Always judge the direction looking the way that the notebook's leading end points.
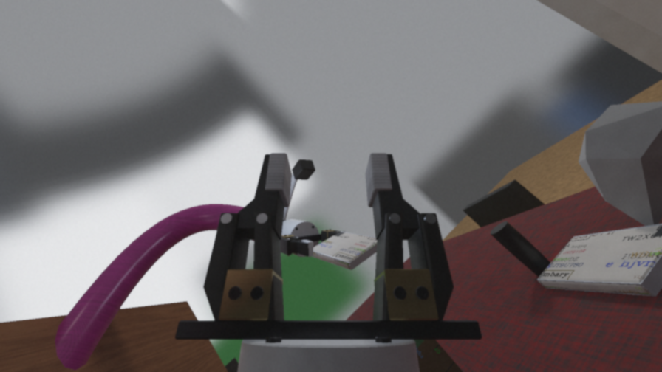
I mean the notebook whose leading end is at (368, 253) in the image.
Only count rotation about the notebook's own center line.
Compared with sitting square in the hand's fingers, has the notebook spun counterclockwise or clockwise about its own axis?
Clockwise
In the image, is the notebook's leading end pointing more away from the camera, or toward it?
Toward
